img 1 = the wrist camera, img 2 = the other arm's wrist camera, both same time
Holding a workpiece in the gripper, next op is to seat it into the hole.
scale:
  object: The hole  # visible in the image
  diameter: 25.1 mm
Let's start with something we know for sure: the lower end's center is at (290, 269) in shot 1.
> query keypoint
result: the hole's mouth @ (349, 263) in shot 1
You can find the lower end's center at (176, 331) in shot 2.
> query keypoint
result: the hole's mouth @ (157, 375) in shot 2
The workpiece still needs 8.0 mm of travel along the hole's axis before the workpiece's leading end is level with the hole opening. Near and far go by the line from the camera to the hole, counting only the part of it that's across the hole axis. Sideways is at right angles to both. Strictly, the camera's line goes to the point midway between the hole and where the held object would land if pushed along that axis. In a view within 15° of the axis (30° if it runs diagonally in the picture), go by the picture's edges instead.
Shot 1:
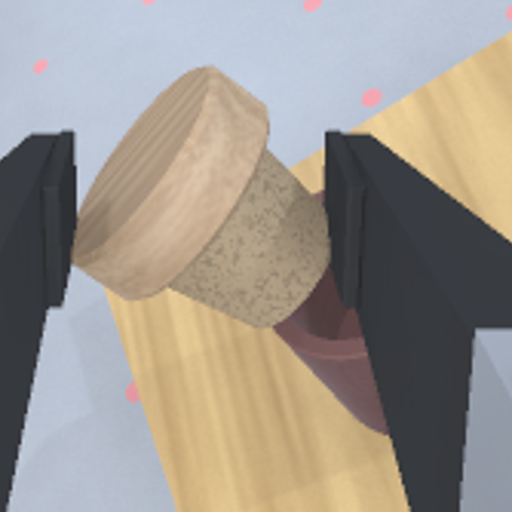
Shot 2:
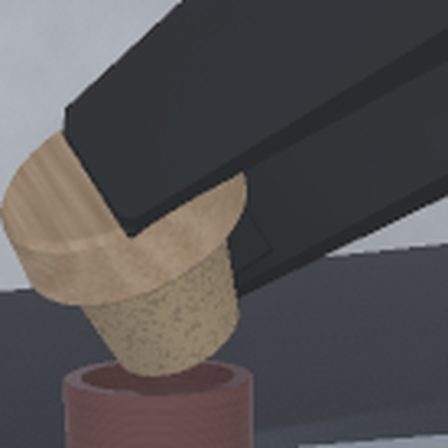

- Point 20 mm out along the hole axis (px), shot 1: (299, 196)
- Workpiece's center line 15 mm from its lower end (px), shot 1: (212, 213)
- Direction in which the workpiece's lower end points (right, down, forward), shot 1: [0.78, 0.58, 0.24]
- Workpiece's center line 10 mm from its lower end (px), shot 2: (154, 277)
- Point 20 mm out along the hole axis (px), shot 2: (154, 243)
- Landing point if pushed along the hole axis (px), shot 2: (177, 384)
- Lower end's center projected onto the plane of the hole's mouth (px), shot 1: (311, 293)
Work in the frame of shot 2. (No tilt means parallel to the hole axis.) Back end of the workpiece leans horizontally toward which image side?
Left
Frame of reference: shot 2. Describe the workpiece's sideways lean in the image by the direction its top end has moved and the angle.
Left, 18.5°
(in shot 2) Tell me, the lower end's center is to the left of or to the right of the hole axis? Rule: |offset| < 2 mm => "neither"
Right
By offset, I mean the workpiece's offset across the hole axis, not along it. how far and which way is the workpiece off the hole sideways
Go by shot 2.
3.1 mm right
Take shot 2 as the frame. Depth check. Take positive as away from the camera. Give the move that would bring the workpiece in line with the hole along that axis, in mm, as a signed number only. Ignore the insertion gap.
+6.7
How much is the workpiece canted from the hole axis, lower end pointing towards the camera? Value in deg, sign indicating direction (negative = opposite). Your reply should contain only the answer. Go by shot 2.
-26.3
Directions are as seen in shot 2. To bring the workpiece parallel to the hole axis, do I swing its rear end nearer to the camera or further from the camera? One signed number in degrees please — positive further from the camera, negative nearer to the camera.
26.3
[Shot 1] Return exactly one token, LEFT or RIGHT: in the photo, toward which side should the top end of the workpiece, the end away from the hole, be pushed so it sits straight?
RIGHT
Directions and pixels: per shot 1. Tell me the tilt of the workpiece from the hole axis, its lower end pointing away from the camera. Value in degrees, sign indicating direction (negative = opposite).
-28.4
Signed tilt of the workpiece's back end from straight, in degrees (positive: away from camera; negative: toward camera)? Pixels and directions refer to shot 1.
+28.4°
